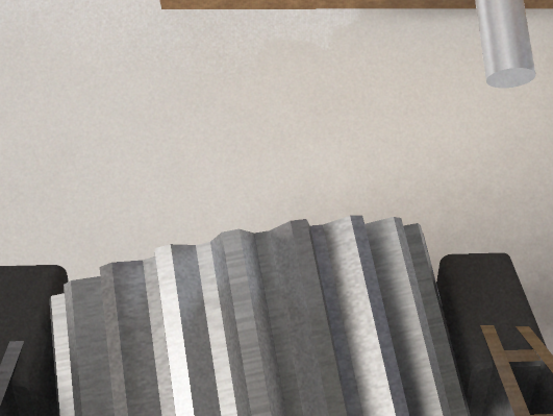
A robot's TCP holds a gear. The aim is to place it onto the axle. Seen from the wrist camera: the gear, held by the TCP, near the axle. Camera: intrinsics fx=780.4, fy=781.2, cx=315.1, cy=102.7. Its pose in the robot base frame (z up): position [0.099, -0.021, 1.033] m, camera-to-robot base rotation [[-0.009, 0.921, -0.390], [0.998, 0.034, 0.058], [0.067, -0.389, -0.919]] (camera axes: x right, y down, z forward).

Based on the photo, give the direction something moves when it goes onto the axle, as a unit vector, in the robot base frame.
[-1.00, -0.05, 0.00]

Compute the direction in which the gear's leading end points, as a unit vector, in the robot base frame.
[-0.98, -0.21, 0.00]

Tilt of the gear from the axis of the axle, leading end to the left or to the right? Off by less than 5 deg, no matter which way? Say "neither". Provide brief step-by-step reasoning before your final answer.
Leading end at (243, 273)
10 mm back along its center line: (256, 348)
If it were straight, that would be at (243, 350)
The difference has a component of 12.2 px to the right
At about 7.57 px/mm, that's 12.2 / 7.57 = 1.6 mm
Its tail end leans asin(1.6 / 10) = 9° that way, so its leading end points to the left
So: left

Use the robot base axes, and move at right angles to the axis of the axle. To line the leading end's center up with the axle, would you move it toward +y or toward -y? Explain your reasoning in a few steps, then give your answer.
Move to the right ≈ 36.7 mm, along [-0.05, 0.99, 0.15]
Move further from the camera ≈ -13.8 mm, along [-0.01, 0.15, -0.99]
y: 36.7 × 0.99 + -13.8 × 0.15 = 34.3 mm
So: +y

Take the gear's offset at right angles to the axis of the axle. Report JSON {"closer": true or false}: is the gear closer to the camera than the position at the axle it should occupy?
{"closer": false}

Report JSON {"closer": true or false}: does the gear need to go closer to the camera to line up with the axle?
{"closer": true}

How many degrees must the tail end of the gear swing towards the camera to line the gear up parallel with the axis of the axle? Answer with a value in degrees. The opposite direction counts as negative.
1
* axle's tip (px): (510, 78)
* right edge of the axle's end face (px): (535, 76)
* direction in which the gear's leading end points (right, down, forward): [-0.20, -0.91, 0.37]
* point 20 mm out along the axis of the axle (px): (534, 234)
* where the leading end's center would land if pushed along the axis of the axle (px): (242, 135)
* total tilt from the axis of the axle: 9 deg
